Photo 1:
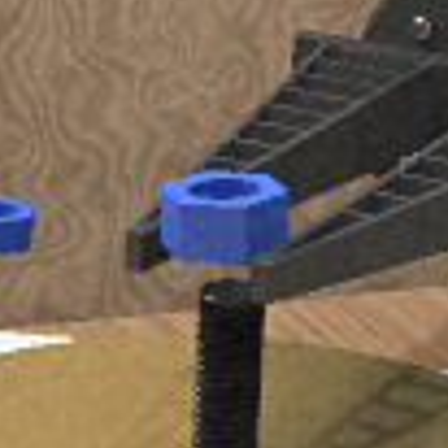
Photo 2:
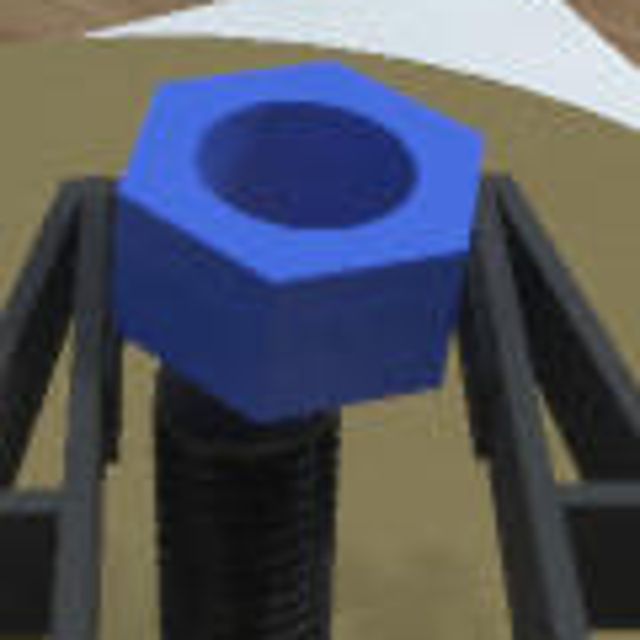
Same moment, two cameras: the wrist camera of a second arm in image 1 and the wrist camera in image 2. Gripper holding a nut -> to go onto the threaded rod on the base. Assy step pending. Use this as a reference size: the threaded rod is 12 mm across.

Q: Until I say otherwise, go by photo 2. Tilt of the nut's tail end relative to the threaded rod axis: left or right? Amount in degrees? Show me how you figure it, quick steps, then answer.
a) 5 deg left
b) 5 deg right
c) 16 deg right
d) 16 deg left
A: Bottom at [289, 303]
10 mm back along its center line: [306, 165]
If it were straight, that would be at [292, 167]
The difference has a component of 13.5 px right
At about 17.82 px/mm, that's 13.5 / 17.82 = 0.8 mm
Its tail end leans asin(0.8 / 10) = 5° that way, so its bottom points left
Answer: b
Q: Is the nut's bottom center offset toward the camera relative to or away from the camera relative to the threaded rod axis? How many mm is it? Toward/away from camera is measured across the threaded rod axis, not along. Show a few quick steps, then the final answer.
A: Photo 2: bottom at [289, 303], threaded rod at [246, 382]
Photo 1: bottom at [225, 246], threaded rod at [232, 290]
Let g be the gap along the axis, d the offset away from photo 2's camera, and s the offset to the right in photo 2
s ≈ 2.5 mm
In photo 2 it looks 4.7 mm out along the axis: 0.74 g + 0.67 d - 0.01 s = 4.7
In photo 1 it looks 7.4 mm out along the axis: 0.93 g - 0.31 d + 0.18 s = 7.4
Solving: g = 7.2 mm, d = -0.9 mm
Answer: Toward, 0.9 mm
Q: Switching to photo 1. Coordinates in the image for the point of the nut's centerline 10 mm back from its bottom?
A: [223, 189]
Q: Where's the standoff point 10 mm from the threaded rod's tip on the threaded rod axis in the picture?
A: [236, 234]
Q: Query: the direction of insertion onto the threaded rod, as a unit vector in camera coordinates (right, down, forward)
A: [-0.06, 0.96, 0.27]
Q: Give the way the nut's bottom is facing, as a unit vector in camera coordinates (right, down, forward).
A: [0.02, 0.97, 0.24]
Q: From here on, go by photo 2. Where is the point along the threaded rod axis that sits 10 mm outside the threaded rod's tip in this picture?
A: [247, 255]
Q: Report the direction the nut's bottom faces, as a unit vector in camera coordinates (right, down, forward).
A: [-0.07, 0.78, 0.62]
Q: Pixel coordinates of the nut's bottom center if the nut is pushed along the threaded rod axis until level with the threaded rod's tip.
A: [287, 392]
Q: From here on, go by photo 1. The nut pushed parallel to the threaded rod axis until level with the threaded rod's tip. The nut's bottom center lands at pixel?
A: [223, 285]
